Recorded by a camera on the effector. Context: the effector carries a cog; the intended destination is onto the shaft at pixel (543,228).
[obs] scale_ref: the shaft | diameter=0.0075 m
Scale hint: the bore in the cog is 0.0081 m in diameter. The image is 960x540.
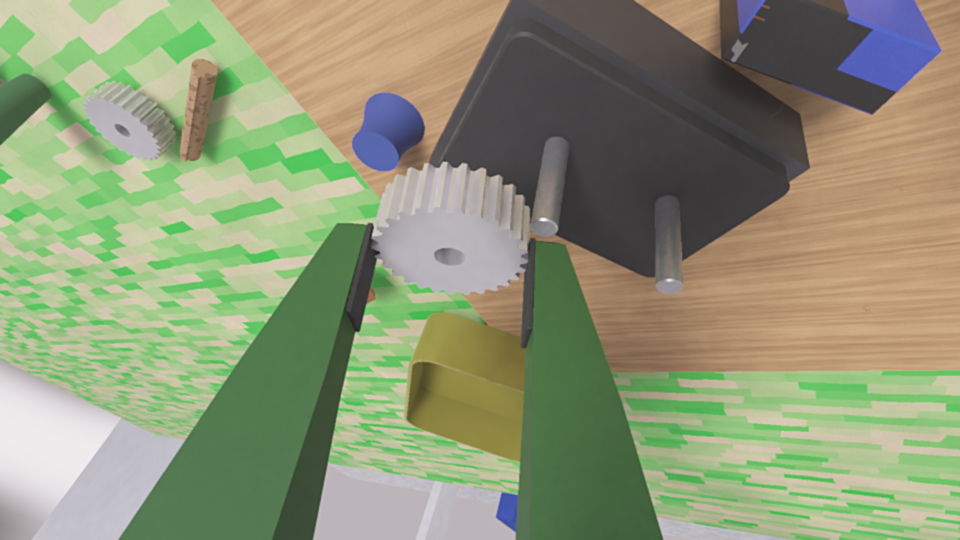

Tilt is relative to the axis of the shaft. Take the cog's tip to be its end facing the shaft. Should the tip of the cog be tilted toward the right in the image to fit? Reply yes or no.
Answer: yes

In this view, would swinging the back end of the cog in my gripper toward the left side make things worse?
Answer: No

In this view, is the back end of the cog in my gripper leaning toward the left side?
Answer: No

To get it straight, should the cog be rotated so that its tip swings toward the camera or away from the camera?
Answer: Away from the camera

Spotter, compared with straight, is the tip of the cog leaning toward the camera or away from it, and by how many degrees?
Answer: Toward the camera, 3°

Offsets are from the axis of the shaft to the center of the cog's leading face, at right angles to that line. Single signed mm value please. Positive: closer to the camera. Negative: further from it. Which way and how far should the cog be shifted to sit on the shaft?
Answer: -1

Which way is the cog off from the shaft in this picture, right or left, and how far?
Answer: Left, 24 mm

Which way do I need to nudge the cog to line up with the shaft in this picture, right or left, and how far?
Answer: Right, 24 mm

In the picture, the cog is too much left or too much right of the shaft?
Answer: Too much left
